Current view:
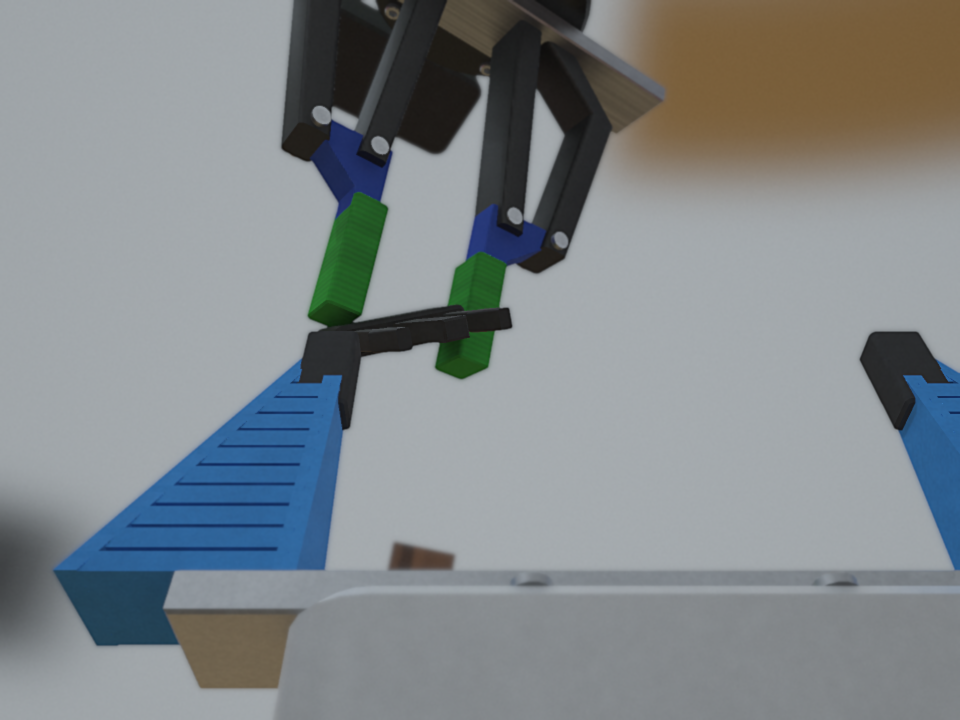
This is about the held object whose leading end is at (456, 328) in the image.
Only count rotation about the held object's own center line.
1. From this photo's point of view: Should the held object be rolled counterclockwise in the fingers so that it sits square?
no

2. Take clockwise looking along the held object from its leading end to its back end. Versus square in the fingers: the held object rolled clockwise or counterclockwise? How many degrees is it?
counterclockwise, 31.7 deg

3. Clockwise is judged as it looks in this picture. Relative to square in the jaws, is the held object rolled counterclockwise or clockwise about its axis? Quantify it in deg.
counterclockwise, 31.7 deg

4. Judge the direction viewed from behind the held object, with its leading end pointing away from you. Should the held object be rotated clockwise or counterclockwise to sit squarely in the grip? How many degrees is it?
counterclockwise, 31.7 deg
